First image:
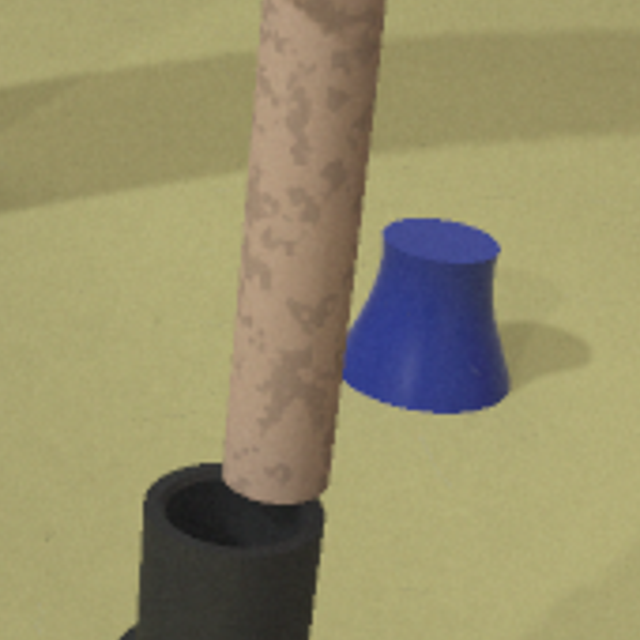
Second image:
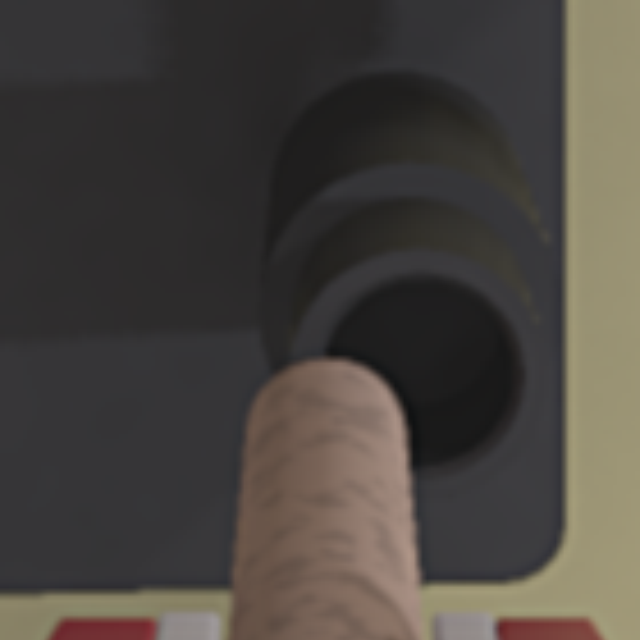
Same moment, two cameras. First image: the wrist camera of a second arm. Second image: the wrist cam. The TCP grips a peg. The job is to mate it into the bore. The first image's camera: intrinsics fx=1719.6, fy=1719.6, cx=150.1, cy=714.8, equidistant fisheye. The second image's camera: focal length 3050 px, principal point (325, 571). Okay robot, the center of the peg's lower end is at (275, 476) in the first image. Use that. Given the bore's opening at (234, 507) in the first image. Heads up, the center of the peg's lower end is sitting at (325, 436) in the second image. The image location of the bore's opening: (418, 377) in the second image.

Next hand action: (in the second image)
Move the peg 5.2 mm right and 3.4 mm up in the image. Then push it straight in.
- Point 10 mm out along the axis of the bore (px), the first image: (245, 395)
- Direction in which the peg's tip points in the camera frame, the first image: [-0.05, 0.79, 0.61]
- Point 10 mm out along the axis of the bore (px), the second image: (424, 423)
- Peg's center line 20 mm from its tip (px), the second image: (325, 541)
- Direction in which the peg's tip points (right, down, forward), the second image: [0.00, -0.30, 0.95]
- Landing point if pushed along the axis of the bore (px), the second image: (325, 435)
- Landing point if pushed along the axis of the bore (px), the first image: (275, 478)
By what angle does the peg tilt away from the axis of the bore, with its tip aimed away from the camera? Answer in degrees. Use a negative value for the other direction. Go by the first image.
0
